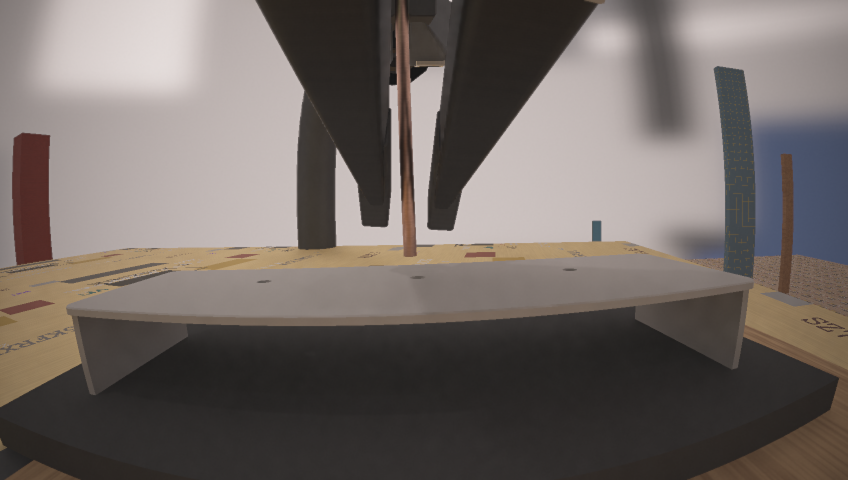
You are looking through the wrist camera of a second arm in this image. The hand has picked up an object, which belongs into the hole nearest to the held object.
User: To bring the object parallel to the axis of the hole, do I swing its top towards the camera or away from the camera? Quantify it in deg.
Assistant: 3.0° away

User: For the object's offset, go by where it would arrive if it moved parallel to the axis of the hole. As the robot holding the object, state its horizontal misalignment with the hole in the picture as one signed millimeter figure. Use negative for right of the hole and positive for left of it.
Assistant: +2.3 mm

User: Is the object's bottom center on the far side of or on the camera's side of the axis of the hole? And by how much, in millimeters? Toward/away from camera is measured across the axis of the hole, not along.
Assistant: 1.6 mm to the far side
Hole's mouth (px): (418, 277)
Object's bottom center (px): (410, 255)
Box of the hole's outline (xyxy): [409, 276, 426, 278]
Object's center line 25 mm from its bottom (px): (407, 180)
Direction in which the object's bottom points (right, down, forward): [0.04, 0.99, 0.14]
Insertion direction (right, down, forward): [0.03, 1.00, 0.09]
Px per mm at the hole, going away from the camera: 0.5
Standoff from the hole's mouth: 7.1 mm
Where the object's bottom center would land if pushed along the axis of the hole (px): (411, 276)
